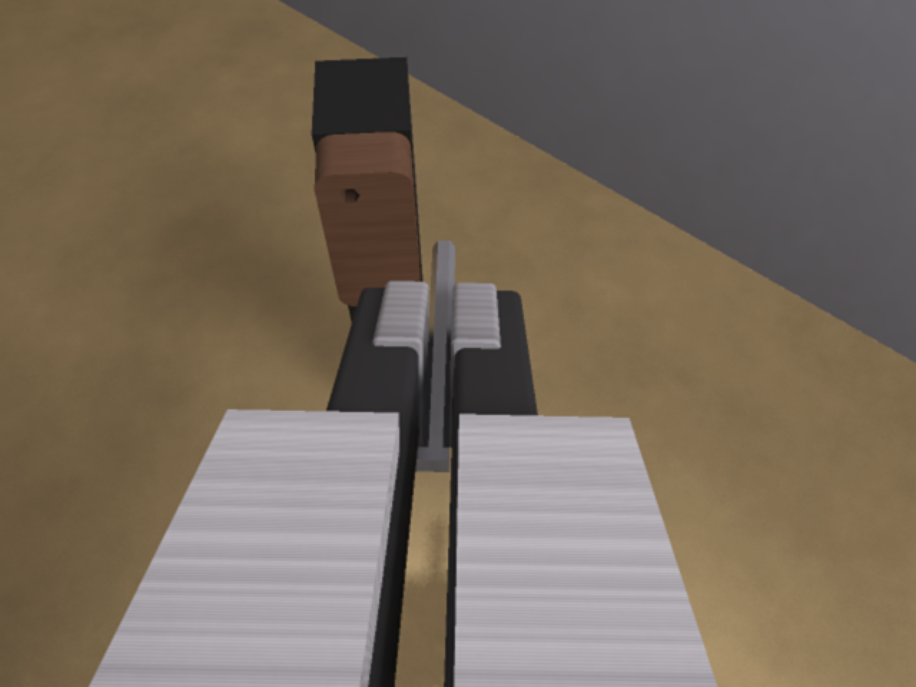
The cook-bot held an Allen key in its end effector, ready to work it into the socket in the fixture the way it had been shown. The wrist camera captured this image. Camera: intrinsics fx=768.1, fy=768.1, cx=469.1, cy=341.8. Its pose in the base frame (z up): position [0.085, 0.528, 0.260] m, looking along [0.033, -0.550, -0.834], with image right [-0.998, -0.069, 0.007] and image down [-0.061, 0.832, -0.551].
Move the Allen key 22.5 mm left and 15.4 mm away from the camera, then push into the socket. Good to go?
No. Swing the Allen key's tail end 5° right and 2° away from the camera, pivoting on its tip. Then make that move, and push it straight in.
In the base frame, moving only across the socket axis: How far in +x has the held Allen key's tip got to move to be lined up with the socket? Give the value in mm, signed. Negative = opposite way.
23.1
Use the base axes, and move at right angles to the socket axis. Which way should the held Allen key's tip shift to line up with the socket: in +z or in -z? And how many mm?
-z, 14.1 mm
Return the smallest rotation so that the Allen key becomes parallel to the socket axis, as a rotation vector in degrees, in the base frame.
[-2, 0, 5]
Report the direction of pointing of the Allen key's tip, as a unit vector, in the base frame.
[0.06, -1.00, -0.04]
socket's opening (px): [349, 195]
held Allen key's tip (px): [444, 246]
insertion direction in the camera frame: [-0.08, -0.83, 0.55]
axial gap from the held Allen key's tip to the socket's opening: 31.0 mm
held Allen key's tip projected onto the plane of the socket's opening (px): [436, 150]
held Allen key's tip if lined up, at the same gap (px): [348, 290]
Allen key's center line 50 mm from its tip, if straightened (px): [459, 446]
